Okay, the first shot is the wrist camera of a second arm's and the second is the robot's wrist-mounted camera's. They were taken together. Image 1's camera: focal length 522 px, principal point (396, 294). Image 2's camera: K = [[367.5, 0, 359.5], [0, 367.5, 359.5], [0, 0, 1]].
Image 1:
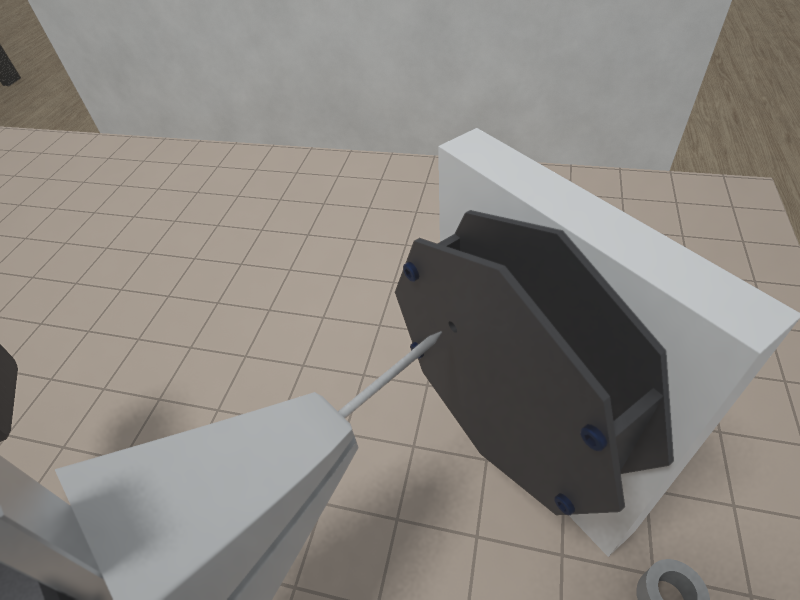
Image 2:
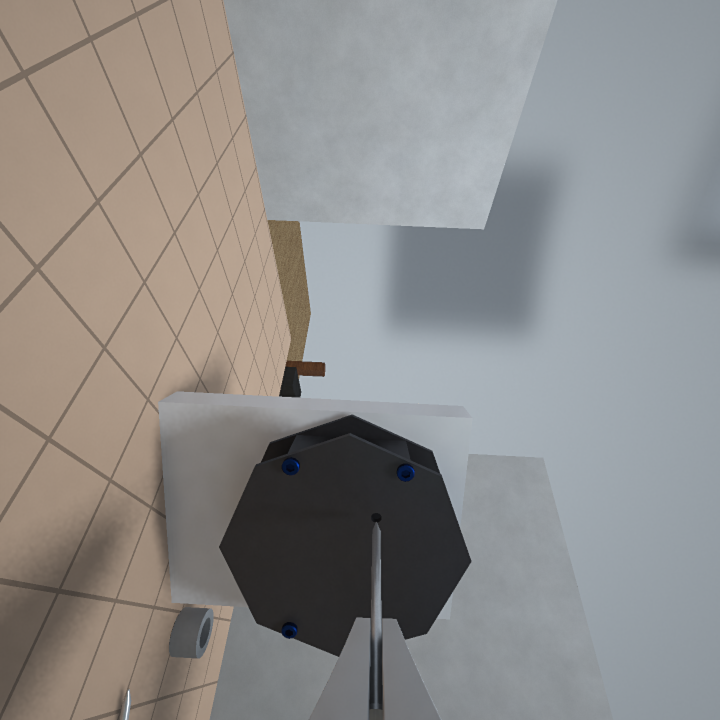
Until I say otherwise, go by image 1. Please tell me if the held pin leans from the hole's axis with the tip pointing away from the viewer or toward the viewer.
Away
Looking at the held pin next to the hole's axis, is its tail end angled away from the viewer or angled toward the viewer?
Toward
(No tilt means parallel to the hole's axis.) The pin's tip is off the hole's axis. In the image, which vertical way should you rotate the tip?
Down
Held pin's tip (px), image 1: (441, 331)
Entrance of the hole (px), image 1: (452, 326)
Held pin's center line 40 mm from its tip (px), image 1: (345, 411)
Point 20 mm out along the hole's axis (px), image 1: (402, 359)
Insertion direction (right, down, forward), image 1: [0.81, -0.47, 0.35]
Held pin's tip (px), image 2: (376, 522)
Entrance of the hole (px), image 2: (376, 517)
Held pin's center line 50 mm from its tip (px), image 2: (376, 668)
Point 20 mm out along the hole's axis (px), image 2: (377, 554)
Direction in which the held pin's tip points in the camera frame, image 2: [0.04, -0.32, 0.95]
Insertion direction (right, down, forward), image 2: [0.03, -0.20, 0.98]
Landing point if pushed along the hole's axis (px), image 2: (376, 516)
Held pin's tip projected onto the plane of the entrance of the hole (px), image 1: (451, 325)
